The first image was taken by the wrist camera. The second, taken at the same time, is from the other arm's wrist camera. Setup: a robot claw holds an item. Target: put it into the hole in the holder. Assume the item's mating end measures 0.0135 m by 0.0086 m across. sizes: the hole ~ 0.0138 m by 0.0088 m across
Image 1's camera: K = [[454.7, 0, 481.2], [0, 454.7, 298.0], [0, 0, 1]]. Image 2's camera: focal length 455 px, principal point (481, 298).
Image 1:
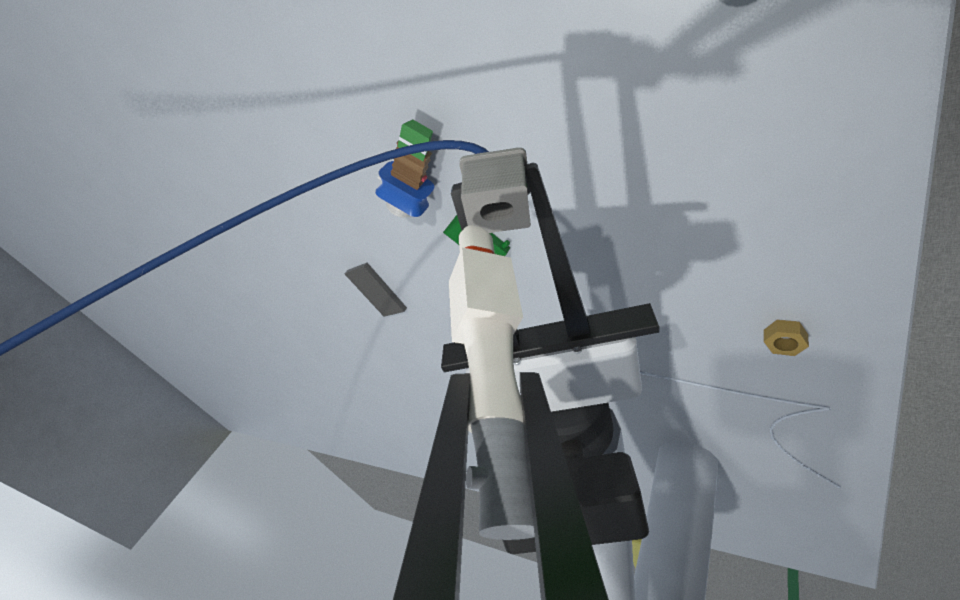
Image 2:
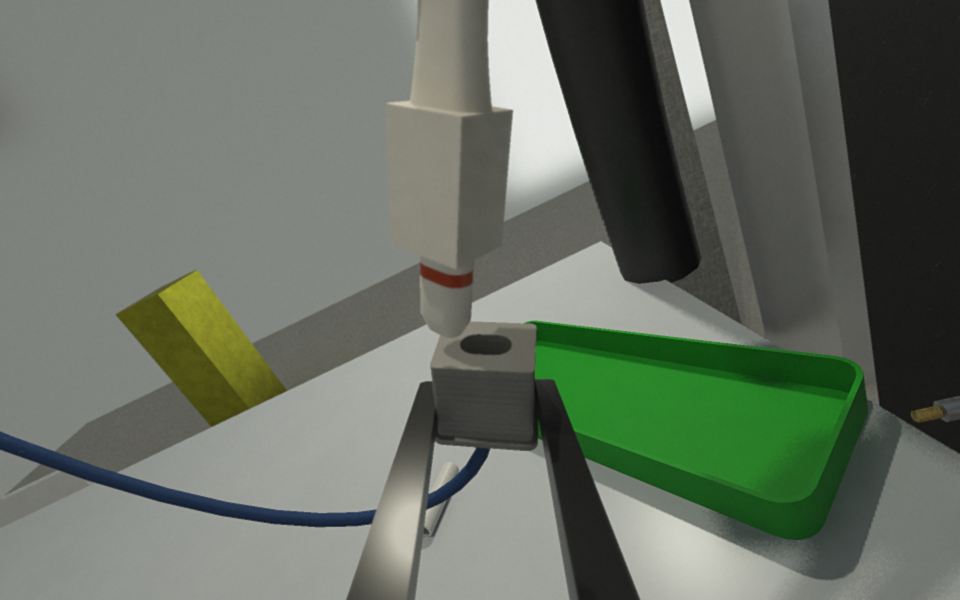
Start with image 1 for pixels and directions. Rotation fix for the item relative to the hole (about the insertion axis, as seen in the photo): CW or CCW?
CCW

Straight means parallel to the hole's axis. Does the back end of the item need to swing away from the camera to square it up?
Yes

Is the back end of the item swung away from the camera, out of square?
No

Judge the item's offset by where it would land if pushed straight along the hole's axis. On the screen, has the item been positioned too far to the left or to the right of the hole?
It has been positioned too far to the left.

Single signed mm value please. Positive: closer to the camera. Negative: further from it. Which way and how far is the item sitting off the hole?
-4.8

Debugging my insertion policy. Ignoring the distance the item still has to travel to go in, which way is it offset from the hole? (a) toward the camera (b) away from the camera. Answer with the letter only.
b

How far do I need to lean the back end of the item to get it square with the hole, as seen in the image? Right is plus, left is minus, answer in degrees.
-5°

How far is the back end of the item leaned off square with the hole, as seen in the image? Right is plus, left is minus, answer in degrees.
5°

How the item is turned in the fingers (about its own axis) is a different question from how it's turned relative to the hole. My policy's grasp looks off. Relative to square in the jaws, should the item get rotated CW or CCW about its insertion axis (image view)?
CCW
